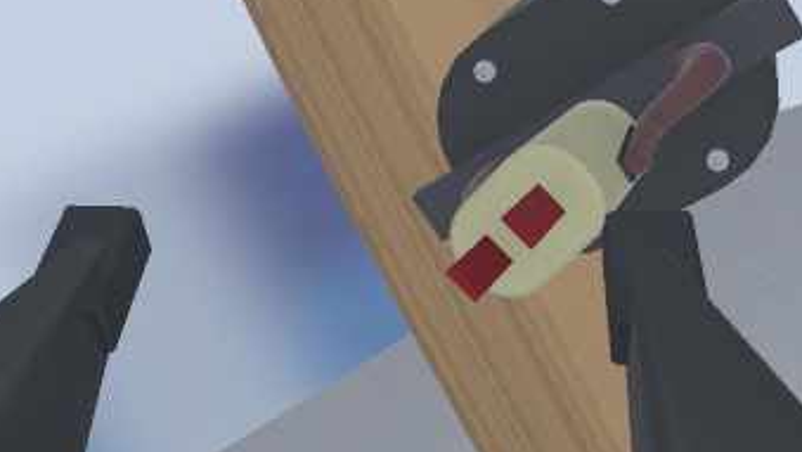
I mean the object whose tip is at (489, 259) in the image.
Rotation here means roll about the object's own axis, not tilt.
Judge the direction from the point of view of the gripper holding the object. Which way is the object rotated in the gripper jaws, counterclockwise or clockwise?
clockwise
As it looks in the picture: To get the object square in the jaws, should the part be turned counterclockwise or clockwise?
clockwise
